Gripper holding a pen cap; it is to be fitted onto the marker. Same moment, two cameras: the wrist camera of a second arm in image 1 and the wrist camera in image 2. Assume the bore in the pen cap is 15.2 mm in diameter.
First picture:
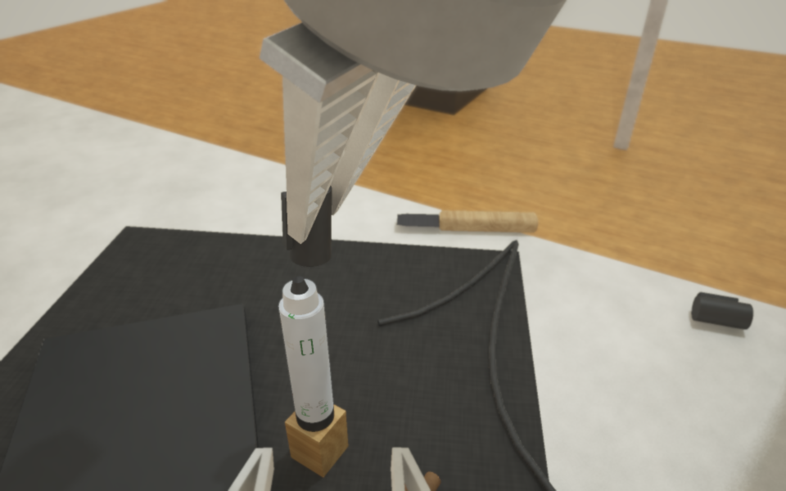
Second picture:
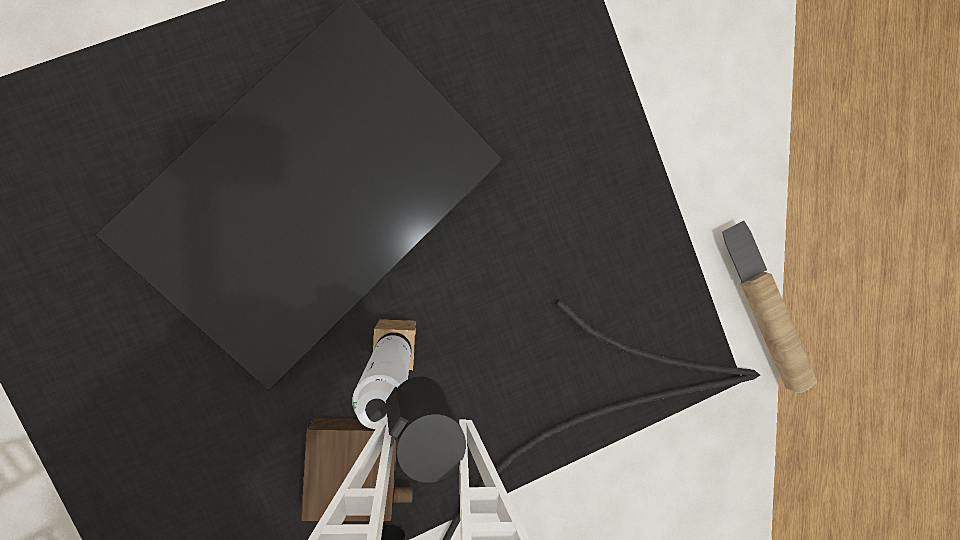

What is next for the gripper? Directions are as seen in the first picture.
Tilt the pen cap's rear end 4.7° to the left and 5.2° nearer to the camera, pivoting on its leading end. Shift the pen cap 5.9 mm to the left and 13.1 mm nearer to the camera. Then push it straight on.
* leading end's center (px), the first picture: (310, 256)
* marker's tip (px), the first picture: (298, 279)
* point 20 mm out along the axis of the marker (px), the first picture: (293, 238)
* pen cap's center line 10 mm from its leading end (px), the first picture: (310, 235)
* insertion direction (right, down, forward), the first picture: [0.00, 0.82, 0.58]
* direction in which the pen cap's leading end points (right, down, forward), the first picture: [-0.06, 0.87, 0.49]
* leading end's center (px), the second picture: (418, 402)
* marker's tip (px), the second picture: (374, 415)
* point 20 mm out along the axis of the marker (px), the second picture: (366, 444)
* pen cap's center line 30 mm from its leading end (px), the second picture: (431, 446)
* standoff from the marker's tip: 1.2 mm
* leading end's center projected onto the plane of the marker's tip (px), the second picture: (418, 401)
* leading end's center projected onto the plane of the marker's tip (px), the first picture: (310, 258)

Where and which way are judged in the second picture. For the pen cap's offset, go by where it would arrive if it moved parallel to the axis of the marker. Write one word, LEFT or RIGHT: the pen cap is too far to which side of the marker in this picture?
RIGHT

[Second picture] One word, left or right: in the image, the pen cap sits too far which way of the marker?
right
